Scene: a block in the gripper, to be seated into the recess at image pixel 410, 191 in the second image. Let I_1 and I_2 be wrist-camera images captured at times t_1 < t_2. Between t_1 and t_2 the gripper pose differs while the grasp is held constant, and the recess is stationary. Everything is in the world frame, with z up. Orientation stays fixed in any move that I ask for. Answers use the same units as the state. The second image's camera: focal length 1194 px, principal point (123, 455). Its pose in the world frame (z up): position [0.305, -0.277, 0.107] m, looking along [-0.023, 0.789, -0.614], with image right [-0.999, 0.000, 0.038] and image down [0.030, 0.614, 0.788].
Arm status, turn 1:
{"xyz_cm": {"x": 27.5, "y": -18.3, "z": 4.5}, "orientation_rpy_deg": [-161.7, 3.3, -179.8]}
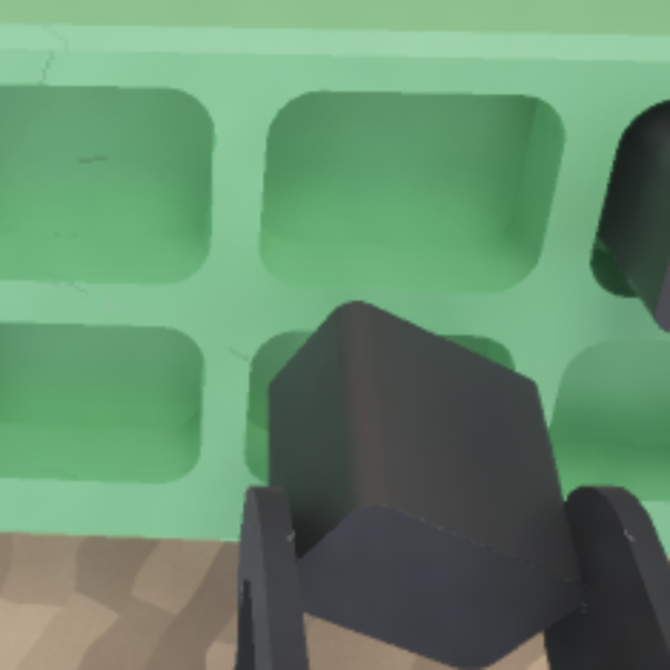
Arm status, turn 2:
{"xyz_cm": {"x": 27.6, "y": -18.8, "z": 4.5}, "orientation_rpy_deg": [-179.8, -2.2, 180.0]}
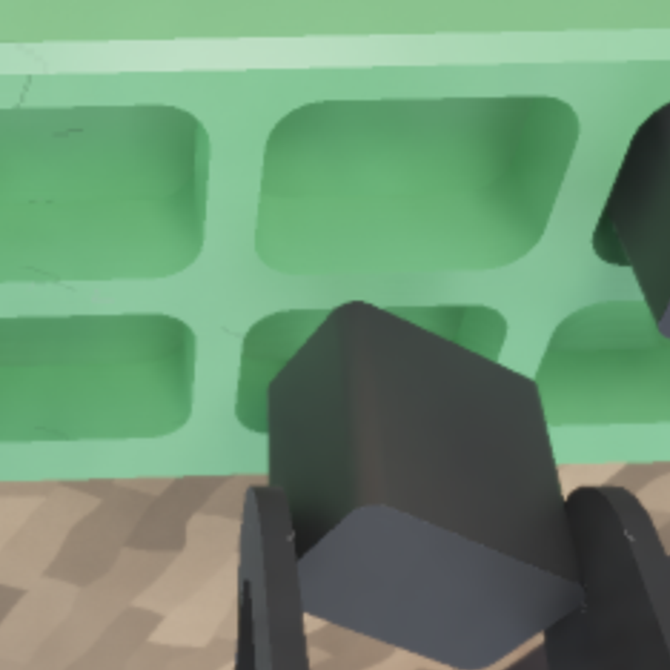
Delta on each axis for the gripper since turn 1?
{"x": 0.1, "y": -0.5, "z": 0.0}
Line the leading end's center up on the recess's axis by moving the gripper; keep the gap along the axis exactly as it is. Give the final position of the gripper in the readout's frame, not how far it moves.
{"x": 27.6, "y": -20.4, "z": 4.5}
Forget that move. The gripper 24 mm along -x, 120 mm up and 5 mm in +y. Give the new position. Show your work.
Now at {"x": 27.6, "y": -18.8, "z": 4.5}
Move by {"x": -2.4, "y": 0.5, "z": 12.0}
x: 27.6 - 2.4 = 25.2
y: -18.8 + 0.5 = -18.3
z: 4.5 + 12.0 = 16.5
So: {"x": 25.2, "y": -18.3, "z": 16.5}
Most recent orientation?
[-179.8, -2.2, 180.0]
